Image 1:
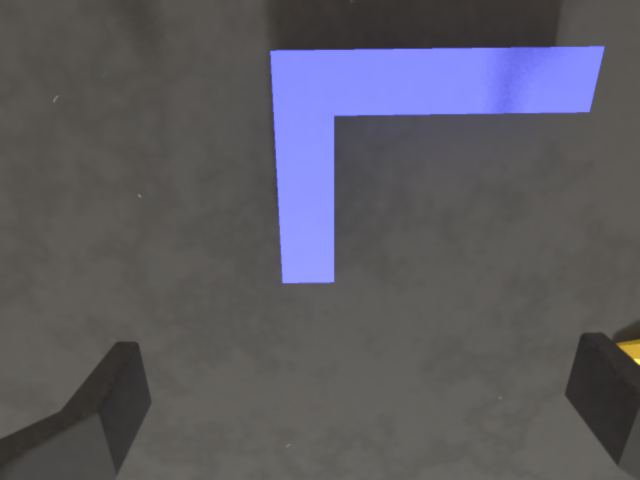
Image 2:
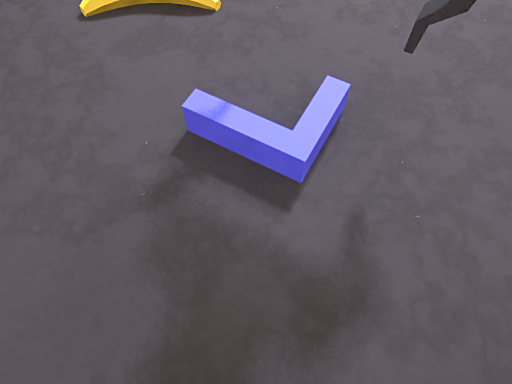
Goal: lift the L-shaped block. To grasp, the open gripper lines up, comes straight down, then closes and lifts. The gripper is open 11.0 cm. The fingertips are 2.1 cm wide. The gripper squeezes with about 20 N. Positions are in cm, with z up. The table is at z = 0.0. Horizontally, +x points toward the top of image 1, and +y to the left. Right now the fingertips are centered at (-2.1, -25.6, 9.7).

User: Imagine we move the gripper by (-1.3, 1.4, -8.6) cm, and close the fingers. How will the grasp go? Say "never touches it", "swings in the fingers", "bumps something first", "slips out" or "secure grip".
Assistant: secure grip

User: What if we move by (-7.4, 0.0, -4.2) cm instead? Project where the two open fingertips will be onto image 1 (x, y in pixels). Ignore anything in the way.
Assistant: (210, 446) and (475, 440)

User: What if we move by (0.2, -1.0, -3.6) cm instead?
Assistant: (214, 295) and (545, 289)
